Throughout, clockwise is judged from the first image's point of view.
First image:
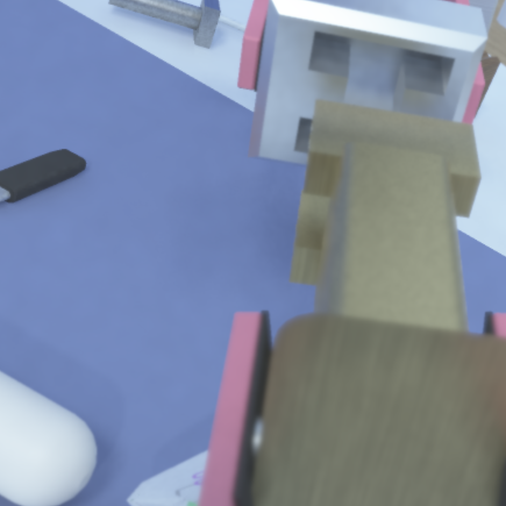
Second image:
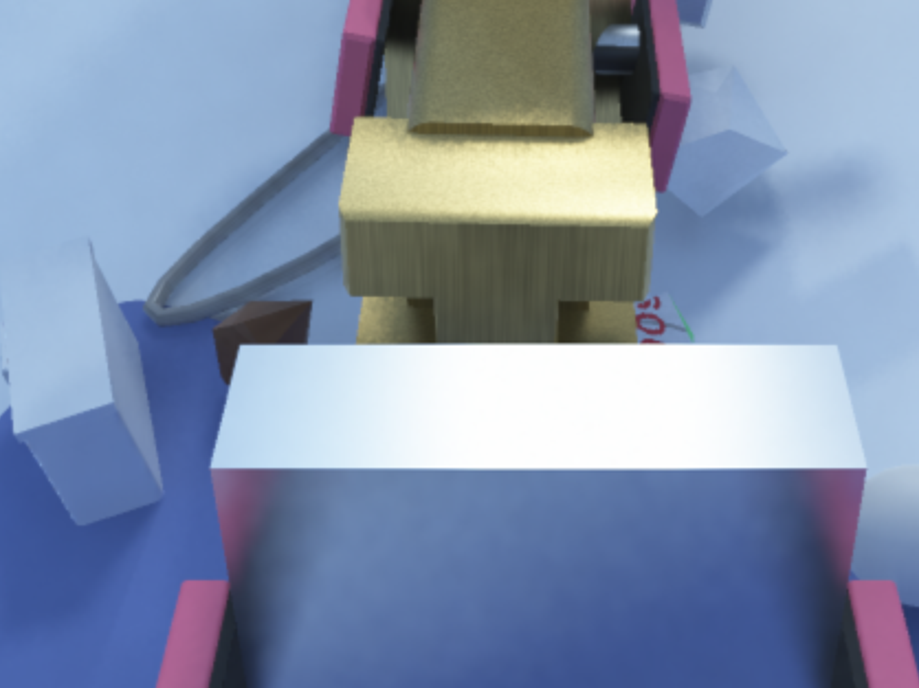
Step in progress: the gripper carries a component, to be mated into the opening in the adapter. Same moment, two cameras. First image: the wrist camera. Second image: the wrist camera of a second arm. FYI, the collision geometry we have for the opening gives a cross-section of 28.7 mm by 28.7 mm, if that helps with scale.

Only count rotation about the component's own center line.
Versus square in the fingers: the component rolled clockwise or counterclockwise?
Clockwise
